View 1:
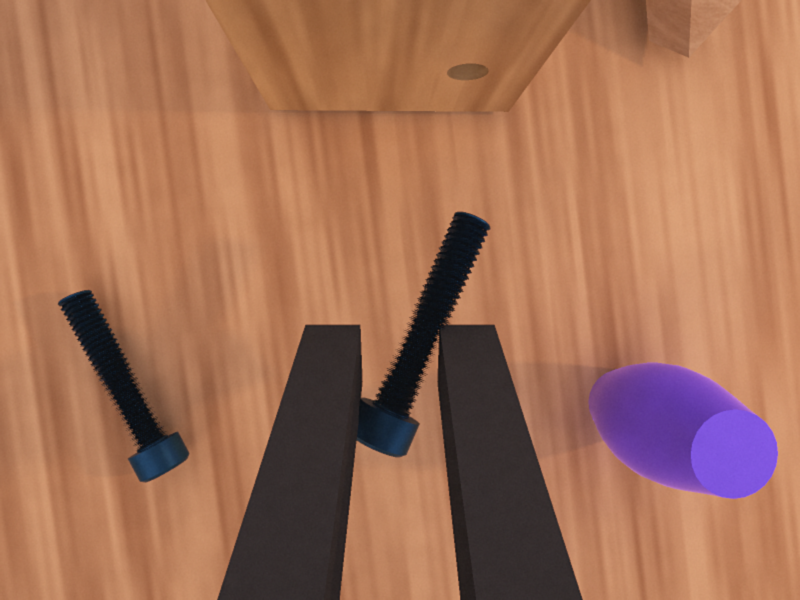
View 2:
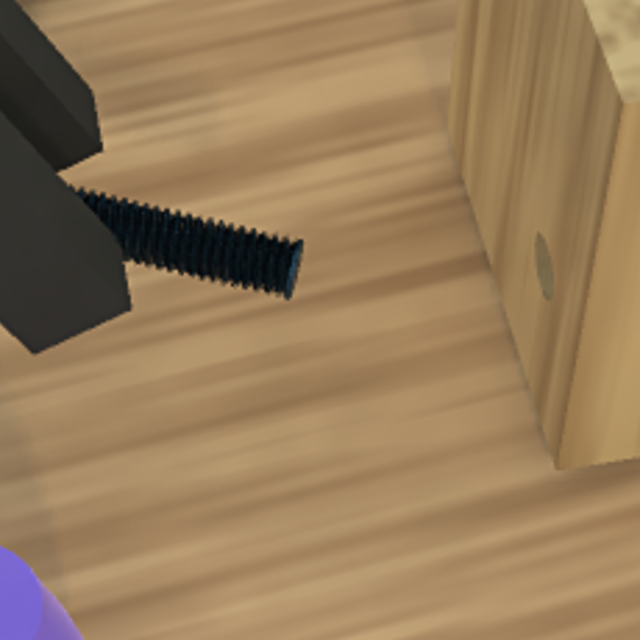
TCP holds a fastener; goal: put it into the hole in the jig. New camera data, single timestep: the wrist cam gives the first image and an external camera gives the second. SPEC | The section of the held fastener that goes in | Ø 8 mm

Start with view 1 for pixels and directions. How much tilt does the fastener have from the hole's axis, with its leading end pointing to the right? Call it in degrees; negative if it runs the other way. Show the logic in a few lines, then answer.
Leading end at (472, 219)
30 mm back along its center line: (412, 359)
If it were straight, that would be at (473, 371)
The difference has a component of 60.1 px to the left
At about 5.12 px/mm, that's 60.1 / 5.12 = 11.7 mm
Its tail end leans asin(11.7 / 30) = 23° that way, so its leading end points to the right
Answer: 23

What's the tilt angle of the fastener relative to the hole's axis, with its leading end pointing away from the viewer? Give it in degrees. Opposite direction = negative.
9

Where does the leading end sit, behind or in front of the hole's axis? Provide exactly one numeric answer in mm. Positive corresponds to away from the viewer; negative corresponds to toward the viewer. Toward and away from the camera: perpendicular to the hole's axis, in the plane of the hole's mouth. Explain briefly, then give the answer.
View 1: leading end at (472, 219), hole at (467, 72)
View 2: leading end at (296, 270), hole at (544, 267)
Let g be the gap along the axis, d the offset away from view 1's camera, and s the offset to the right in view 1
s ≈ 0.9 mm
In view 1 it looks 26.9 mm out along the axis: 0.93 g + 0.37 d = 26.9
In view 2 it looks -4.2 mm across the axis (down is positive): 0.72 d + 0.7 s = -4.2
Solving: g = 31.6 mm, d = -6.7 mm
Answer: -6.7

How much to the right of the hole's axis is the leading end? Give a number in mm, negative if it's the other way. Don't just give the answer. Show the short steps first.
Leading end at (472, 219), hole at (467, 72)
Gap along the axis ≈ 31.6 mm
Pushed straight in, it lands at (472, 58)
Its miss has a component of 4.4 px to the right
Scale that way ≈ 4.99 px/mm
Offset = 4.4 / 4.99 = 0.9 mm
Answer: 0.9

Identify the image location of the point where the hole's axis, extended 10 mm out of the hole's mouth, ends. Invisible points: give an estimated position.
(467, 120)

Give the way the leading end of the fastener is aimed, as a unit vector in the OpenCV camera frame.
[0.40, -0.91, 0.07]

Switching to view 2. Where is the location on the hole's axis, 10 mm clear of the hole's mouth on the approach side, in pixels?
(466, 279)

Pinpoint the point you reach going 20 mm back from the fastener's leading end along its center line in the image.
(137, 232)

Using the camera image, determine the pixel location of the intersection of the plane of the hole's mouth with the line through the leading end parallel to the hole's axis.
(548, 232)
